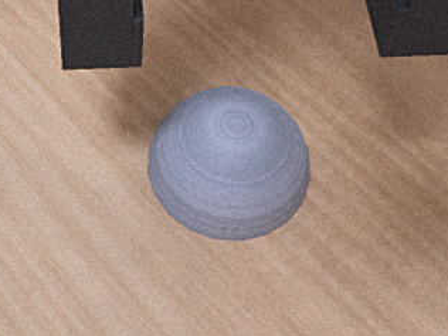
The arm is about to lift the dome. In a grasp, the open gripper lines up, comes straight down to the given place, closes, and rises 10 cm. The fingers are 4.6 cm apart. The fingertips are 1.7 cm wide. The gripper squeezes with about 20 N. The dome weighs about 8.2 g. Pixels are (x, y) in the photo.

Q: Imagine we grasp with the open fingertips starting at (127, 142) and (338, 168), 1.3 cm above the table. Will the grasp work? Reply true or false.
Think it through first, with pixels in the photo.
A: Way in: clear.
The fingers overlap it by 0.6 cm from their tips.
They meet a corner or a slope.
That's too steep for friction to hold.
Answer: false
